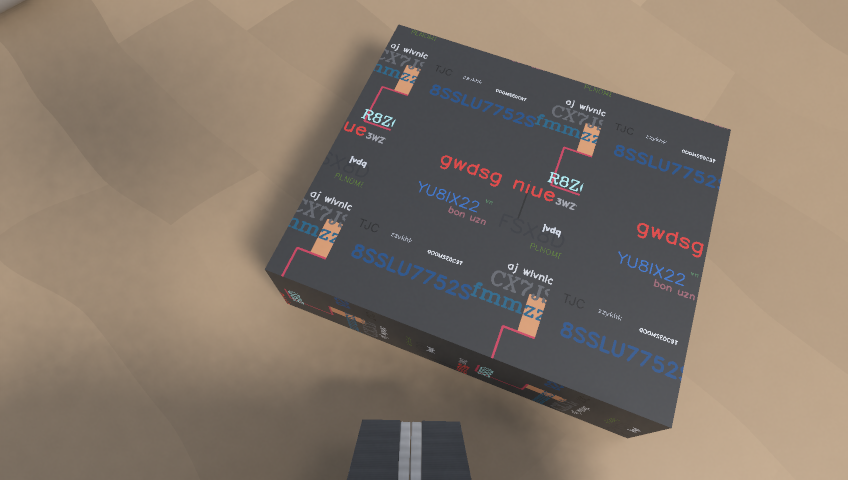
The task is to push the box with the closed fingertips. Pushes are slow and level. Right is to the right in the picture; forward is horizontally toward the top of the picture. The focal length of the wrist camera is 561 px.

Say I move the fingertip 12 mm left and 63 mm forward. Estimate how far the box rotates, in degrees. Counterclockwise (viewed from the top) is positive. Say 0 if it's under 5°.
-30

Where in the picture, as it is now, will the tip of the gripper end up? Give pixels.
(368, 193)

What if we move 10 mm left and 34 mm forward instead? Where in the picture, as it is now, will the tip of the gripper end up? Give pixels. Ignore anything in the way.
(373, 298)
